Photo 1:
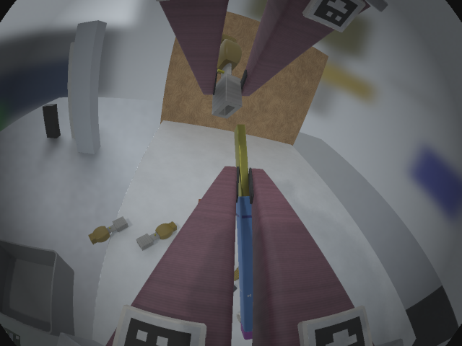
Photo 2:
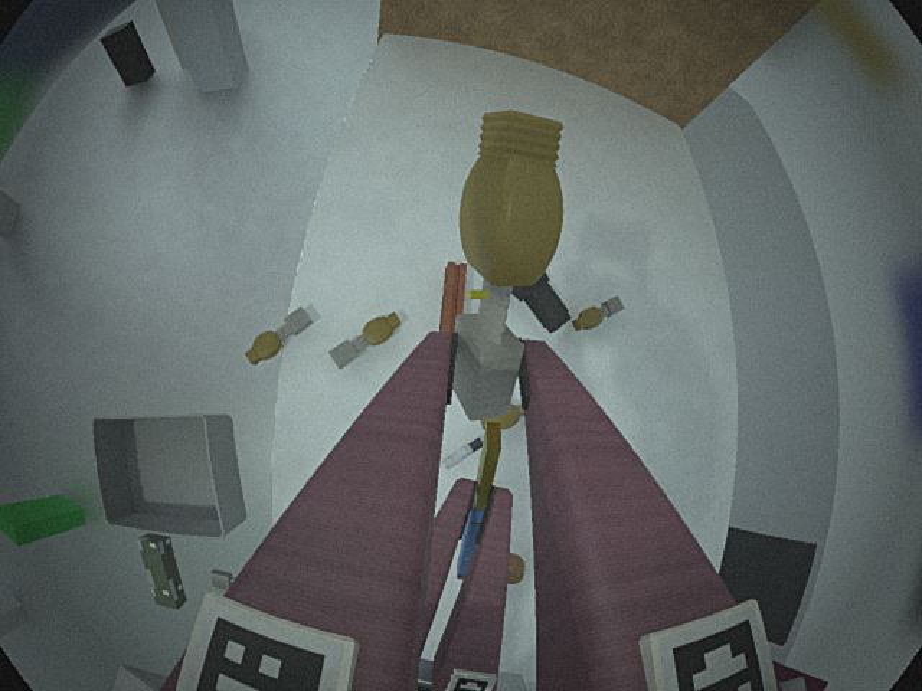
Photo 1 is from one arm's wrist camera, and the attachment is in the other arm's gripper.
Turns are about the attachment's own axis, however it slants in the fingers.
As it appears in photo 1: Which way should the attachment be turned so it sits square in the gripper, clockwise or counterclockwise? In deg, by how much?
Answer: Counterclockwise, 22°

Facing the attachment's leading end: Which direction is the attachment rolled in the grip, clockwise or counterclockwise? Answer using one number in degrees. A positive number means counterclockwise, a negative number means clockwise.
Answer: -22

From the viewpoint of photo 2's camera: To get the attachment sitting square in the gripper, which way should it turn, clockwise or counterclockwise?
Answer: Clockwise

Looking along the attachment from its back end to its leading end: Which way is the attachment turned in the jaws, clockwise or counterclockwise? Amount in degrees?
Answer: Counterclockwise, 22°
